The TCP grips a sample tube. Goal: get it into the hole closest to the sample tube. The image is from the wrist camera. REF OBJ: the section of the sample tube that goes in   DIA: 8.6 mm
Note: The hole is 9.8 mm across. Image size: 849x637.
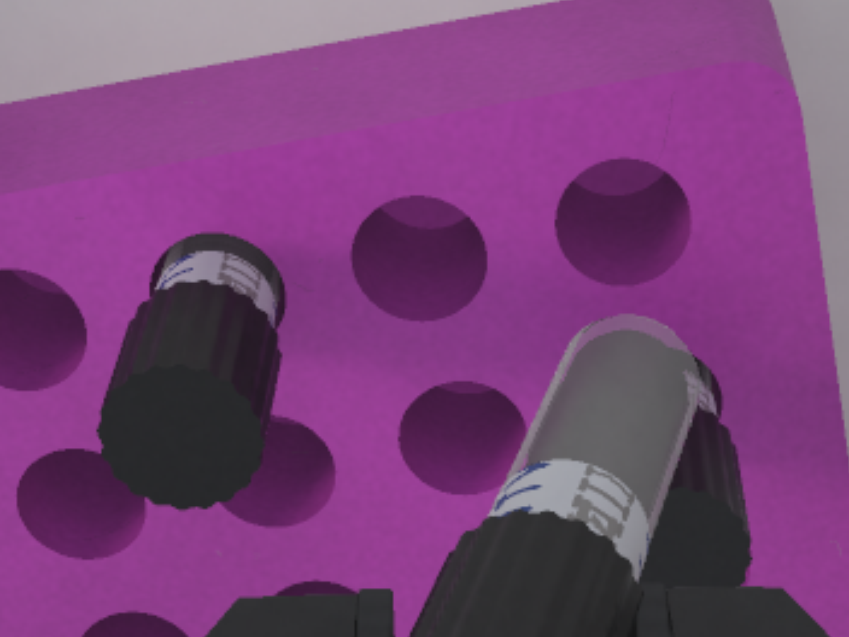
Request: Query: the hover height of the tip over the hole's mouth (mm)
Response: 29.2 mm

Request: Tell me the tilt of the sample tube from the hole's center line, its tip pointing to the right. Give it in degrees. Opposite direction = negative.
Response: 13

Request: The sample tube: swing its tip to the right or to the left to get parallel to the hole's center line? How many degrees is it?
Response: left, 13°

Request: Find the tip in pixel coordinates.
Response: [633, 373]

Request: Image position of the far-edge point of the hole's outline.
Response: [629, 285]

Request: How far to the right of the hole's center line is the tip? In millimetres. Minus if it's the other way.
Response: -0.2

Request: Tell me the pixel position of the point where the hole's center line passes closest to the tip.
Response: [640, 415]

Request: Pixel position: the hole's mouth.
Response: [623, 223]

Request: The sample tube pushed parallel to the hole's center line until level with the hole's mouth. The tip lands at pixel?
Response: [616, 185]

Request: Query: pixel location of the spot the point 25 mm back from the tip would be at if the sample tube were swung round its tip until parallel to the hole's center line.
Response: [652, 596]

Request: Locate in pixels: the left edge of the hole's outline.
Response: [555, 229]

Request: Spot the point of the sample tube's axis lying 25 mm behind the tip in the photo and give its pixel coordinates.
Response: [545, 592]

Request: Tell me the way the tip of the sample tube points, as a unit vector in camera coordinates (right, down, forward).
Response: [0.18, -0.56, 0.81]

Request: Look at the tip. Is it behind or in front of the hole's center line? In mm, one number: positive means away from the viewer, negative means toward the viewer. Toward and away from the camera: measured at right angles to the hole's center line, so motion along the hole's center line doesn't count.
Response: -2.9

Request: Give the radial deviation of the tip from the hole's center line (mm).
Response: 2.9 mm
